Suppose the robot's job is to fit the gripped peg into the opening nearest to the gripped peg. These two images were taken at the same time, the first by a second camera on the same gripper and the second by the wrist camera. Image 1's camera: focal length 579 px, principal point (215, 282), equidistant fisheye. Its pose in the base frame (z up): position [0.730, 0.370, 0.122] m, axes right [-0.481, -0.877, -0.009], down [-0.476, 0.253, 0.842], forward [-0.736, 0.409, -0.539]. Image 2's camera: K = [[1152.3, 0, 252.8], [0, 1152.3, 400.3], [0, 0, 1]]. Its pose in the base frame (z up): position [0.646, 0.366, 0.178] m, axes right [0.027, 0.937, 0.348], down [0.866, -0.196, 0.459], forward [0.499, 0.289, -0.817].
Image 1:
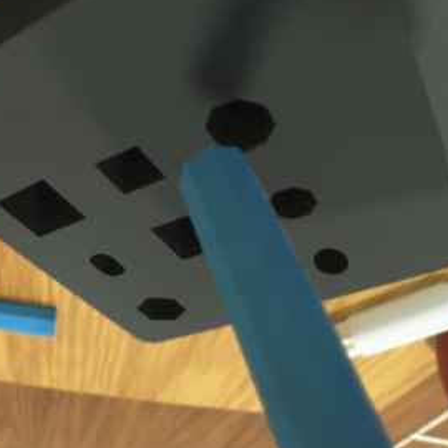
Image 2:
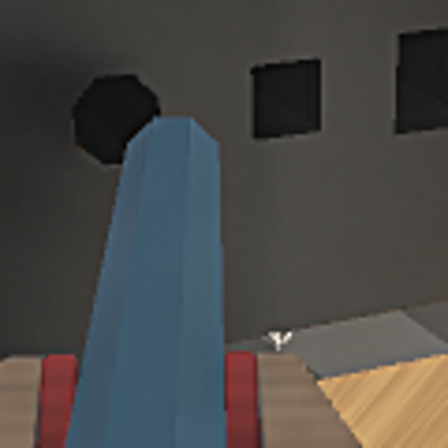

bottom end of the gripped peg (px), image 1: (214, 175)
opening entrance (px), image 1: (240, 127)
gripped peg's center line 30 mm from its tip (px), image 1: (299, 364)
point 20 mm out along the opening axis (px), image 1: (243, 240)
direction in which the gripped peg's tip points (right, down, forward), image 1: [-0.27, -0.72, 0.64]
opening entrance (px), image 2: (118, 121)
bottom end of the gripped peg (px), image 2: (173, 163)
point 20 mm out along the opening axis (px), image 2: (174, 179)
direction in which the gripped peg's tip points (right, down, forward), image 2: [-0.03, -0.49, 0.87]
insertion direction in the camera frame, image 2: [-0.35, -0.46, 0.82]
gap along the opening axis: 9.8 mm
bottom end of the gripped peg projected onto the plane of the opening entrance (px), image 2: (146, 136)
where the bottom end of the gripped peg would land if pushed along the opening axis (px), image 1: (215, 125)

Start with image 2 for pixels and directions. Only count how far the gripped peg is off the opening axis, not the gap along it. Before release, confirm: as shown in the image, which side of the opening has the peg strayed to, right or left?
Right

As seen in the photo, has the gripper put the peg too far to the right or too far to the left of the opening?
It has put it too far to the right.

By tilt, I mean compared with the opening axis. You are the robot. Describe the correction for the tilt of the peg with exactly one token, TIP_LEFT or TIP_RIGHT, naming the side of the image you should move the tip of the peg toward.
TIP_LEFT

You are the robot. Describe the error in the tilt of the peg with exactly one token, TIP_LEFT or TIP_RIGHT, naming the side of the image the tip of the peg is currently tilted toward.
TIP_RIGHT

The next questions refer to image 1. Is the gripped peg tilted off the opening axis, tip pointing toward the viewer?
no
